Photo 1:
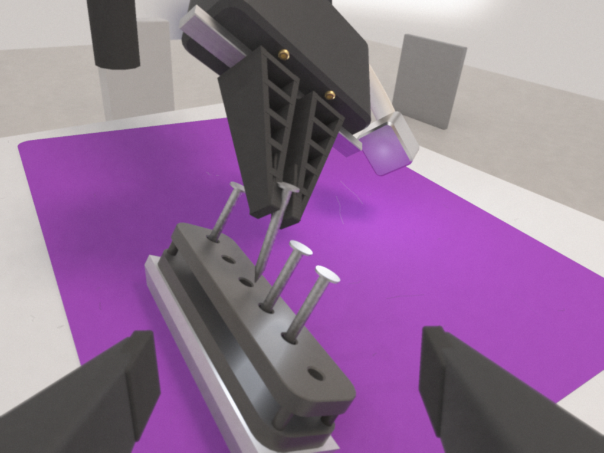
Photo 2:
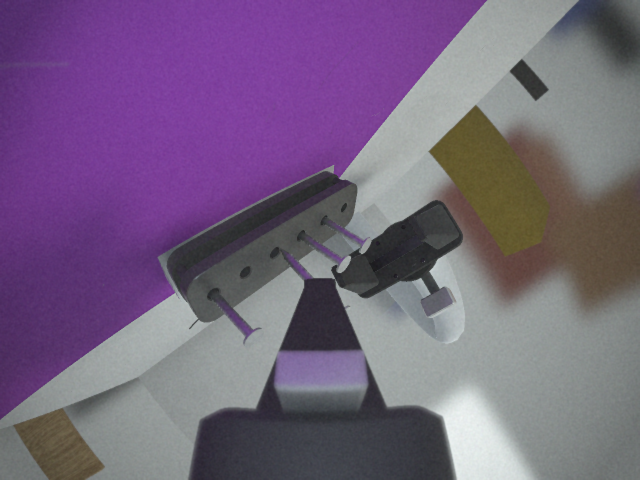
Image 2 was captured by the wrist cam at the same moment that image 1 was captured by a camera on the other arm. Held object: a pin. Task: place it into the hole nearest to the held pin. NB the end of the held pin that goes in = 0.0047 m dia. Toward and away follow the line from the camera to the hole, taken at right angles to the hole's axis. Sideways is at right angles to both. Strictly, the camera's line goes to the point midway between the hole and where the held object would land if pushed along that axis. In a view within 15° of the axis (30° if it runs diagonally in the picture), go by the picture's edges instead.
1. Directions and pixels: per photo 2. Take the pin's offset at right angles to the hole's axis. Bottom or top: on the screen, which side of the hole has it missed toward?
top

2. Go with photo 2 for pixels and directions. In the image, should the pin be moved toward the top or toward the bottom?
Bottom

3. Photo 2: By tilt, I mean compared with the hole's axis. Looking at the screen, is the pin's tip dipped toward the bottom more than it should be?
No

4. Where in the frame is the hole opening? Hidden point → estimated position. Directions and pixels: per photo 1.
(246, 282)

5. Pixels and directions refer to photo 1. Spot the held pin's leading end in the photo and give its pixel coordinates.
(255, 282)

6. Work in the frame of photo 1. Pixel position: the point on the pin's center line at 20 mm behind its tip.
(268, 242)

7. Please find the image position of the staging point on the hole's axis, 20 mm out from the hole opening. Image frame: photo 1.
(266, 244)

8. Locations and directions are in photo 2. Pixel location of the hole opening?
(275, 253)

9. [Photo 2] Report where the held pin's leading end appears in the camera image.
(280, 248)

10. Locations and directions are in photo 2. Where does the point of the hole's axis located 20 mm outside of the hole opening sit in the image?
(302, 274)

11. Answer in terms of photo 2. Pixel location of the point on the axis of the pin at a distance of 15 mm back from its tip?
(298, 268)

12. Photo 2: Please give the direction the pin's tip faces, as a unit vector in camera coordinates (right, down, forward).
[-0.65, -0.62, 0.43]

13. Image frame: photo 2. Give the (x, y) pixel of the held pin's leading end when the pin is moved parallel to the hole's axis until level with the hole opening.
(278, 247)

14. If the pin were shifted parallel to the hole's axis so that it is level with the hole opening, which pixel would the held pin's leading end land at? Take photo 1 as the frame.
(253, 285)

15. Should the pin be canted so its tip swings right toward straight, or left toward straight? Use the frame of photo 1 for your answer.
Left

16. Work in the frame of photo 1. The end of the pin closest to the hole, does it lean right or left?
It leans right.
